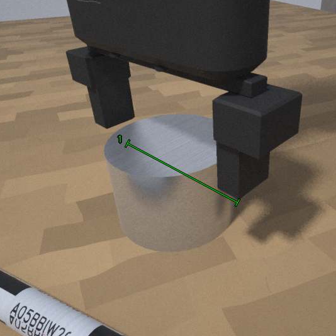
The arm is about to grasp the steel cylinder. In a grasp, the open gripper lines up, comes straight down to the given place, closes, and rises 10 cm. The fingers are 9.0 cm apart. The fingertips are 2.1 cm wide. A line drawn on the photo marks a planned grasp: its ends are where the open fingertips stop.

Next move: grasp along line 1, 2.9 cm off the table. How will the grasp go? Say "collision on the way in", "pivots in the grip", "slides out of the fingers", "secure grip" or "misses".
secure grip
